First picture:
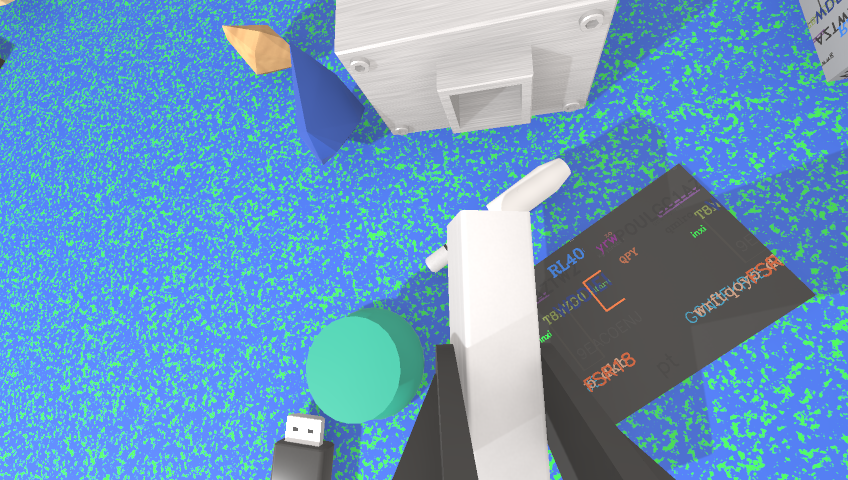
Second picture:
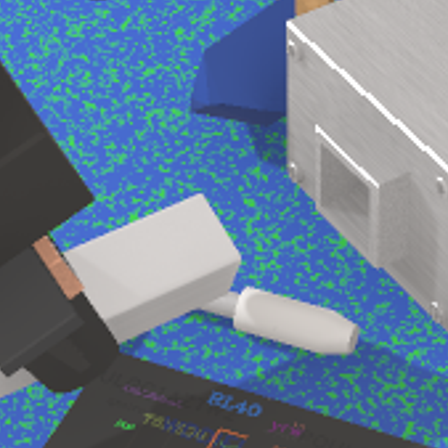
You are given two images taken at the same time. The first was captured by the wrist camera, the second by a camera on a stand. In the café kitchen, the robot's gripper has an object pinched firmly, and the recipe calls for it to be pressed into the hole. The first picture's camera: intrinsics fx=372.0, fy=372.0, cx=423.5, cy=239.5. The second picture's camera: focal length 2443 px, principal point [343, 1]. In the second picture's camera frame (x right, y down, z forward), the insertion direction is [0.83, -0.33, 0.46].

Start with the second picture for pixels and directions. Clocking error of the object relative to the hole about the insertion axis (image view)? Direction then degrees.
CW 23 deg
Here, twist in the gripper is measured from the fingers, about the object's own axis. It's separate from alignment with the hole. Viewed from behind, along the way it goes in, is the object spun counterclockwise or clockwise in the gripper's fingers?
clockwise
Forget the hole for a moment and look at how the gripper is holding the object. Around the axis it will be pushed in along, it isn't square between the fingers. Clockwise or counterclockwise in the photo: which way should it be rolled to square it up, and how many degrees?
counterclockwise, 8 degrees
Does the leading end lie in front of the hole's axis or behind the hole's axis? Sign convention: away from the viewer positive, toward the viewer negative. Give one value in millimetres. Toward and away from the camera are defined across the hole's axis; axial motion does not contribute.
0.6
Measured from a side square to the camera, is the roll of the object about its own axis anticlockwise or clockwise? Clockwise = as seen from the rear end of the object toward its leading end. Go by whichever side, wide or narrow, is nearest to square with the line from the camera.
Anticlockwise
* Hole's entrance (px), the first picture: [487, 108]
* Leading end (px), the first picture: [485, 219]
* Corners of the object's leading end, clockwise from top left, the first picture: [460, 209], [531, 211], [505, 228], [445, 227]
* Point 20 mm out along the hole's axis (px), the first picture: [491, 167]
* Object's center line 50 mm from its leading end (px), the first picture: [494, 398]
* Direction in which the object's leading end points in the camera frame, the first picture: [-0.02, -0.98, 0.20]
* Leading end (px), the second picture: [213, 244]
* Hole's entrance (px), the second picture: [345, 198]
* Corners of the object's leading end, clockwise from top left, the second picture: [200, 191], [242, 258], [226, 296], [186, 230]
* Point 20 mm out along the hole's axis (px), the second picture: [277, 228]
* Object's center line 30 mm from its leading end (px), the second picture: [105, 292]
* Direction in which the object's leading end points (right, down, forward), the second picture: [0.83, -0.33, 0.46]
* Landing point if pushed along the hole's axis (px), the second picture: [339, 188]
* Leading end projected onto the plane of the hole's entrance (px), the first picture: [479, 107]
